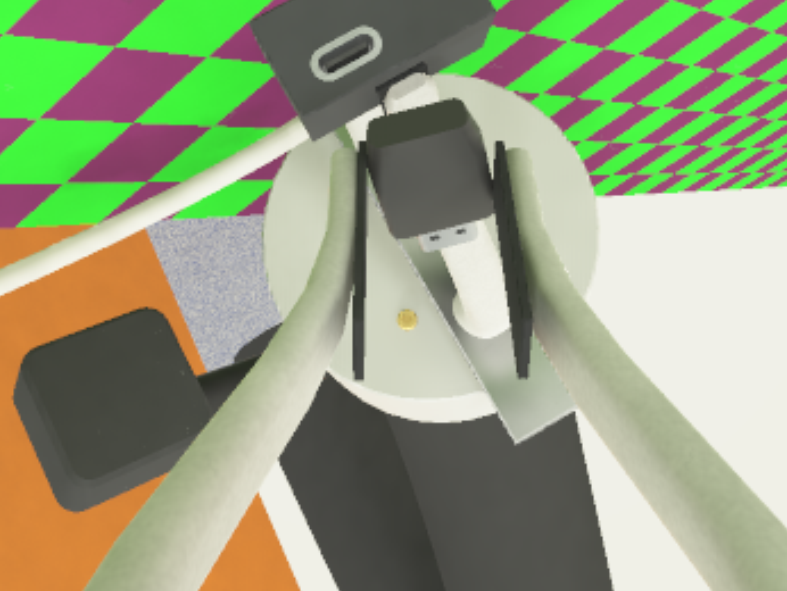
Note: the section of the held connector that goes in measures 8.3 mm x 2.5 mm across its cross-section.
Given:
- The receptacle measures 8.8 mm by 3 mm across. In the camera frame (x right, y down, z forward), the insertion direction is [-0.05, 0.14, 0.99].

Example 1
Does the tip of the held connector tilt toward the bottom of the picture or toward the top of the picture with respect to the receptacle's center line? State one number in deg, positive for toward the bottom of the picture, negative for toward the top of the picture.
29
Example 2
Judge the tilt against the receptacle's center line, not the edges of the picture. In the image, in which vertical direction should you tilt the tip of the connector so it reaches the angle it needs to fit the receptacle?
Up
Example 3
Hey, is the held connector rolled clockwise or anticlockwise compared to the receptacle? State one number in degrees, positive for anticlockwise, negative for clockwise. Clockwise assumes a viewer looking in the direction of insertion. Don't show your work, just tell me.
-17
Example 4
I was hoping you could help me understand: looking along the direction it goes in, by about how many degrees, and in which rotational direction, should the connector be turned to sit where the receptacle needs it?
17° counterclockwise
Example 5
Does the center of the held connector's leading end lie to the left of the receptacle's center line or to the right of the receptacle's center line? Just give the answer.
right
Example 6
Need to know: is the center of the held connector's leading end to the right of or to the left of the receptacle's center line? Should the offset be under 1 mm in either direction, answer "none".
right
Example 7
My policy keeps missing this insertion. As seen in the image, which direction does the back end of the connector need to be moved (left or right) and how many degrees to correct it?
Right, 11 degrees
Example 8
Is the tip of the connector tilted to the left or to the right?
The tip is tilted to the right.
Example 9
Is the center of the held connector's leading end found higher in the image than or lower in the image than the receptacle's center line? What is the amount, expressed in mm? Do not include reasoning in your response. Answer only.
lower, 26.7 mm
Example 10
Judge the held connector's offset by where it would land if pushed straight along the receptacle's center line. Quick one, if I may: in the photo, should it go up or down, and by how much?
Up, 26.7 mm
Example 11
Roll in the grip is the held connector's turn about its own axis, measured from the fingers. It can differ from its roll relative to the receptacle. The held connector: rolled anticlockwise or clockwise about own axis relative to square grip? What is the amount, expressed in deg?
anticlockwise, 10°
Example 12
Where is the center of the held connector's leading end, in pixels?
[449, 240]
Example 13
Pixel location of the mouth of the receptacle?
[346, 53]
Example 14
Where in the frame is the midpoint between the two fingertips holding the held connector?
[430, 167]
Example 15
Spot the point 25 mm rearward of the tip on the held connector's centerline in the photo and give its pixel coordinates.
[419, 132]
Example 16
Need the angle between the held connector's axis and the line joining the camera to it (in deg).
33°
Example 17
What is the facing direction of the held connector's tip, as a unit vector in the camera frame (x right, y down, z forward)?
[0.15, 0.60, 0.78]
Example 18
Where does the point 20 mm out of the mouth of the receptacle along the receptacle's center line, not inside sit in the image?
[341, 21]
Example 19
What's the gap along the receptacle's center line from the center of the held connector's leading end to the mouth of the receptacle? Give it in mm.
Can't tell exactly from nearly end-on: about 0 to 17 mm. A look from the side would help.
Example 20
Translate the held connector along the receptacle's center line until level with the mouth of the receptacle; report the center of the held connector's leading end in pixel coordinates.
[449, 240]
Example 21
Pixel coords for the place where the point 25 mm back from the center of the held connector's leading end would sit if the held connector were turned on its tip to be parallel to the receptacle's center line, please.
[461, 229]
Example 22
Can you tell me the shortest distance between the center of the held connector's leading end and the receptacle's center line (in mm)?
30.5 mm
